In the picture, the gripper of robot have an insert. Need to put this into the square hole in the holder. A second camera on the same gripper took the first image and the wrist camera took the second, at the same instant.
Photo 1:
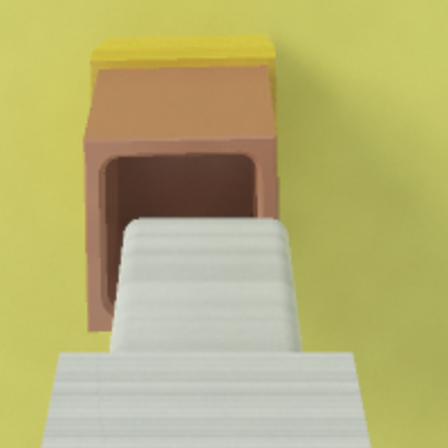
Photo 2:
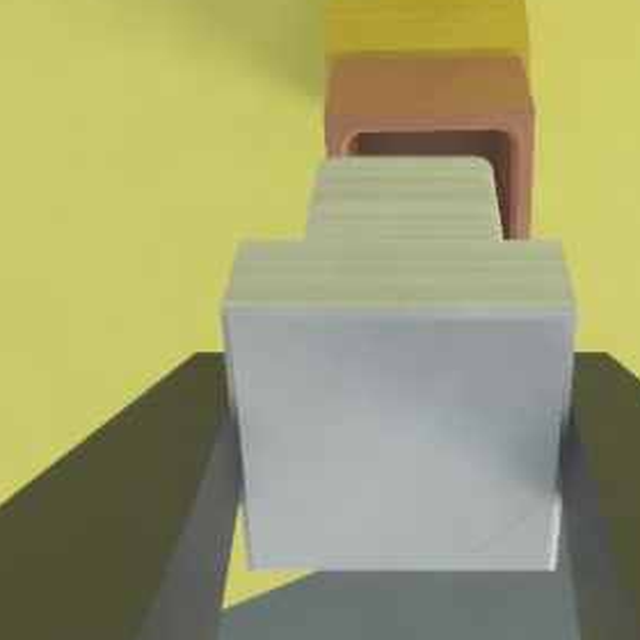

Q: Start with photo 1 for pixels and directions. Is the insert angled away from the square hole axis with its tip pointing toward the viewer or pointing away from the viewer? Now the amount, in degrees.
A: 0°
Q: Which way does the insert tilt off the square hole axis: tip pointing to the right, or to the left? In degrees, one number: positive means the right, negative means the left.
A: 0
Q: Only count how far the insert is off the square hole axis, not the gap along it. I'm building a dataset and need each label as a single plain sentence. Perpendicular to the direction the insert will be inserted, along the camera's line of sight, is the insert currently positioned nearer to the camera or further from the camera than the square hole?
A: It is positioned further from the camera.
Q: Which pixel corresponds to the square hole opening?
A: (181, 235)
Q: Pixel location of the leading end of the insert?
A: (206, 296)
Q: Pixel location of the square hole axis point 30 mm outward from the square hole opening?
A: (177, 362)
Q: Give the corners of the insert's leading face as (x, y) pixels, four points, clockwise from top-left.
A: (130, 221), (281, 221), (281, 371), (130, 371)
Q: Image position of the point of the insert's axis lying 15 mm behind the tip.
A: (206, 365)
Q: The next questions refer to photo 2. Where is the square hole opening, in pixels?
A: (430, 208)
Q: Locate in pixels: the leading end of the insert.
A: (404, 232)
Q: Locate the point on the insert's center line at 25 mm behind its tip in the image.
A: (402, 318)
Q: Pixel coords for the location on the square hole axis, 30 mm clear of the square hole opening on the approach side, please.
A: (433, 301)
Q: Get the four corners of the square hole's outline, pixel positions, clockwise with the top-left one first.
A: (346, 134), (512, 131), (509, 276), (354, 279)
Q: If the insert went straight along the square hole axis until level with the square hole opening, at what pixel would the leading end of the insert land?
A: (405, 197)
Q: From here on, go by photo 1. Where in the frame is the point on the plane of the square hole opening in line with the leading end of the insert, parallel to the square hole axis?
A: (206, 246)
